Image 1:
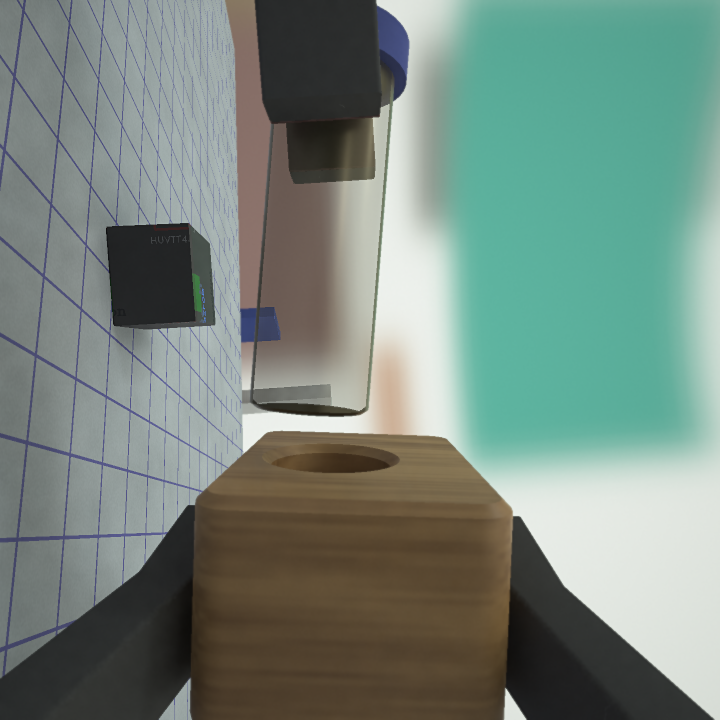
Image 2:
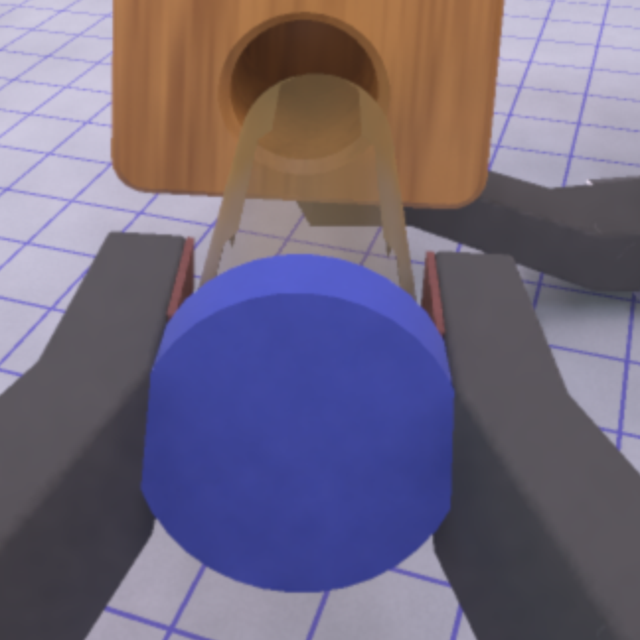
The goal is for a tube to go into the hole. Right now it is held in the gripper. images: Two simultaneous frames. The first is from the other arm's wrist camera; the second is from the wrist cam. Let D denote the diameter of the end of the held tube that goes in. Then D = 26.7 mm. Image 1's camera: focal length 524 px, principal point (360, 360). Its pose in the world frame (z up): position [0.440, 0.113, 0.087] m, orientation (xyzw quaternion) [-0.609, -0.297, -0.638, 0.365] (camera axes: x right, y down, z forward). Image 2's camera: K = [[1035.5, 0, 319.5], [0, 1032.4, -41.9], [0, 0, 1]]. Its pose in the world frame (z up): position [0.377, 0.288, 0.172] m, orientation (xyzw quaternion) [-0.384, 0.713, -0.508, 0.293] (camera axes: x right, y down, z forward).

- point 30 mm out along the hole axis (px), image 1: (335, 326)

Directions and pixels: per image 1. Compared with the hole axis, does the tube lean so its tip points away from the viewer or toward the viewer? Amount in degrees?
toward, 1 deg
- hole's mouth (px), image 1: (331, 456)
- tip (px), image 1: (309, 409)
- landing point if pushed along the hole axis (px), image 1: (307, 458)
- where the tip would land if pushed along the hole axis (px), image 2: (316, 122)
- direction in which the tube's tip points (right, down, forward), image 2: [0.02, -0.17, 0.98]
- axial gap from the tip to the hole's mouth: 11.1 mm

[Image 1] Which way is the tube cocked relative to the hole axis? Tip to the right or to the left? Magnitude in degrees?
left, 3 deg

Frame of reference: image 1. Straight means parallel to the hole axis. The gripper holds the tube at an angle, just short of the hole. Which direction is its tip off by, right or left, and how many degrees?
Left, 3 degrees
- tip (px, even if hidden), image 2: (316, 145)
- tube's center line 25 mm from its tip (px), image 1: (317, 298)

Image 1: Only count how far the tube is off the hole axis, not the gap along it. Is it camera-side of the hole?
Yes.

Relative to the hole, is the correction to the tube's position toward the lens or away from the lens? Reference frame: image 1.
Away from the lens

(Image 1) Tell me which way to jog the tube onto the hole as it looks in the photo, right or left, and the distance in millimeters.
Right, 5.4 millimeters
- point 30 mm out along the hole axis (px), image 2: (300, 161)
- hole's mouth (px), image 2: (304, 94)
